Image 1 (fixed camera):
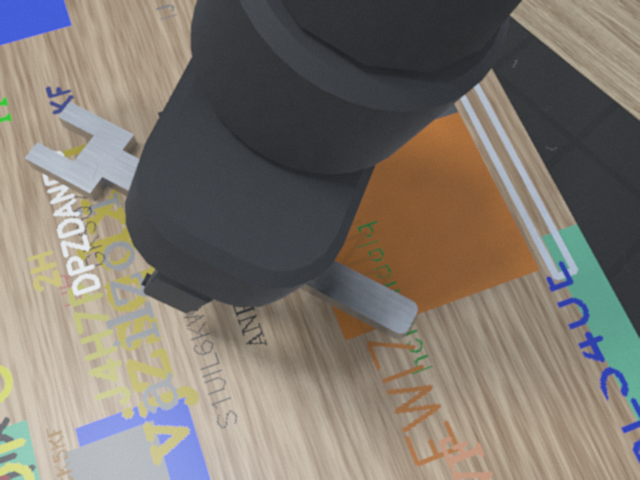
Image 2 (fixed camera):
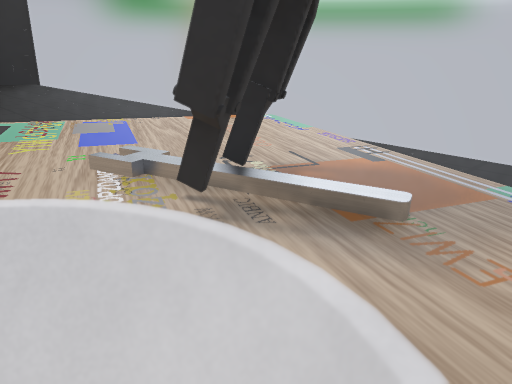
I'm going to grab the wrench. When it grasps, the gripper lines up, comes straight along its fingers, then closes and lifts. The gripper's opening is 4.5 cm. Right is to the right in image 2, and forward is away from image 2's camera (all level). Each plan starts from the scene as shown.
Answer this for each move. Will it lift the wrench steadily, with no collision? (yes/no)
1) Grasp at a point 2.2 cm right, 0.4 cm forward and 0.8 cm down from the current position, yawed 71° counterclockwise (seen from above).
no
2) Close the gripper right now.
yes
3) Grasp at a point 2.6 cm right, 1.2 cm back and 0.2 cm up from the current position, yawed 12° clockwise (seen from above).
yes
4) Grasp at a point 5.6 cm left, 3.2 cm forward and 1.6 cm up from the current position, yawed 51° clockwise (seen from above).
no
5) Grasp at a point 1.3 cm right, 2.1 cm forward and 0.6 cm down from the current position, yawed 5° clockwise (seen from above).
no
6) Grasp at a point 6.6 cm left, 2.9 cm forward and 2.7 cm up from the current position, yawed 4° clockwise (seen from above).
no
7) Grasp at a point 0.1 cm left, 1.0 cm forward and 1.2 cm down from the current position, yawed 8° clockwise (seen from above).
no
